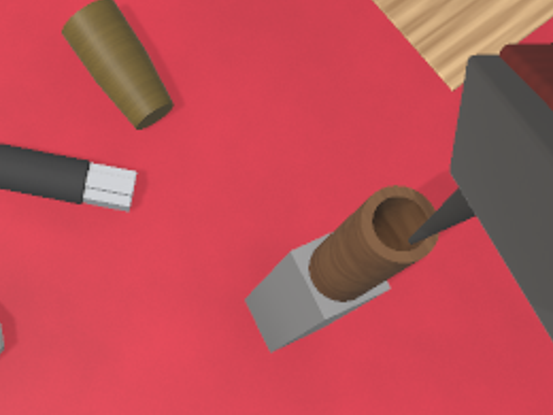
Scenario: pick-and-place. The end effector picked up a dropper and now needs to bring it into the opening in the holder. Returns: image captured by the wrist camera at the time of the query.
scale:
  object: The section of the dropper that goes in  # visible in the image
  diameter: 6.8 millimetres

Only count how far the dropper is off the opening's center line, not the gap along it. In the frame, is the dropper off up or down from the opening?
down

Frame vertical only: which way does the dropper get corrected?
Toward the top

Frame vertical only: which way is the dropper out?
Toward the bottom
